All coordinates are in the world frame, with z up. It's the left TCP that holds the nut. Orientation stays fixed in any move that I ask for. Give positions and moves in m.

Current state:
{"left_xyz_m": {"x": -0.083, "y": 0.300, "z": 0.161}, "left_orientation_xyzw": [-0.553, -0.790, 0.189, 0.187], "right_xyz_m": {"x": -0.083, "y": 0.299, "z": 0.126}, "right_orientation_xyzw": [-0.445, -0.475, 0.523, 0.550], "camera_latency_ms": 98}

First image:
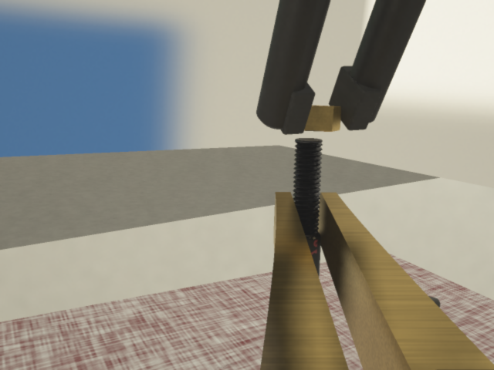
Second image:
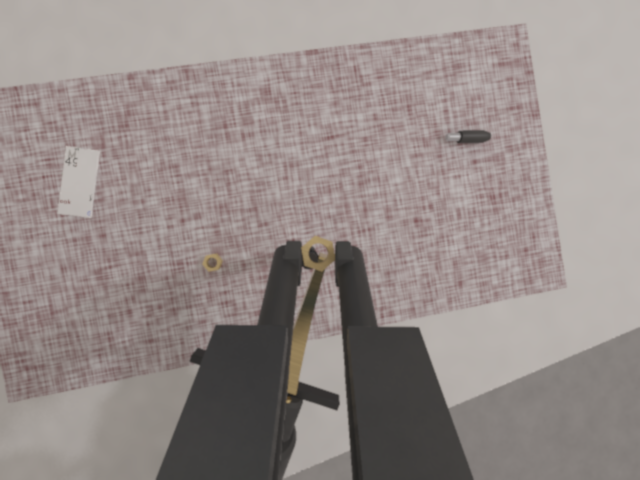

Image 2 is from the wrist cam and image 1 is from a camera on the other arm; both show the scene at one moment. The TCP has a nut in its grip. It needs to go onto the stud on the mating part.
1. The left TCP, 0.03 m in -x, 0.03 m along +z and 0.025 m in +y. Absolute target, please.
{"x": -0.113, "y": 0.325, "z": 0.191}
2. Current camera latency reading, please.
98 ms
